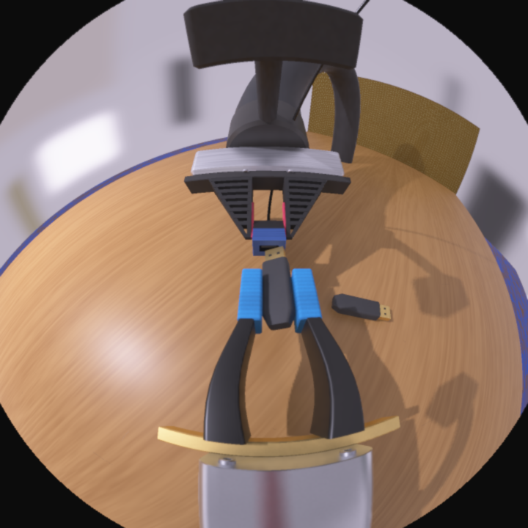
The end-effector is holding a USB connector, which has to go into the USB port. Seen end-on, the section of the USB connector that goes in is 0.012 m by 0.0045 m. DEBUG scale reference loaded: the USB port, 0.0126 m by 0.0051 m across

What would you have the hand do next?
Turn the USB connector 20 degrees clockwise, as seen from its back end. Move the USB connector 3.7 mm left and 1.7 mm toward the camera. Then guide it straight in.
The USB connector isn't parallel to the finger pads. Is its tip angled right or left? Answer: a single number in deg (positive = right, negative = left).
0
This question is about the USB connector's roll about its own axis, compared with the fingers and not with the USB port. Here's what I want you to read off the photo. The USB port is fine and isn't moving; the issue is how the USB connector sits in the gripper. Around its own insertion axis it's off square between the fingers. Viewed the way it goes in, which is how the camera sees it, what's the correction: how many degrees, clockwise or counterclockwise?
20 degrees clockwise
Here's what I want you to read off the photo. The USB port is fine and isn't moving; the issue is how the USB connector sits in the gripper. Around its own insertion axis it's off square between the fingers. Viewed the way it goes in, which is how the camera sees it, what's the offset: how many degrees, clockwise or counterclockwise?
20 degrees counterclockwise
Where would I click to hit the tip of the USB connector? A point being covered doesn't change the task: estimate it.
(274, 250)
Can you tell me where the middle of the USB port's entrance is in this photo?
(269, 248)
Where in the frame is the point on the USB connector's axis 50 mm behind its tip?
(279, 321)
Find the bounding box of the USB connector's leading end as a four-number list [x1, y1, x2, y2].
[264, 245, 284, 255]
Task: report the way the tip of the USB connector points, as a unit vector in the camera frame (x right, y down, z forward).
[0.00, -0.69, 0.72]
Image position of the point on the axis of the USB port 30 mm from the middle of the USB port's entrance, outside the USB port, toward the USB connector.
(270, 285)
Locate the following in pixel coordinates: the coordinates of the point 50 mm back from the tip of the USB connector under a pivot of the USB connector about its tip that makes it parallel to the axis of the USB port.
(279, 321)
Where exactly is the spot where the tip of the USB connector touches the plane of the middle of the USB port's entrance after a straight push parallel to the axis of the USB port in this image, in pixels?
(274, 250)
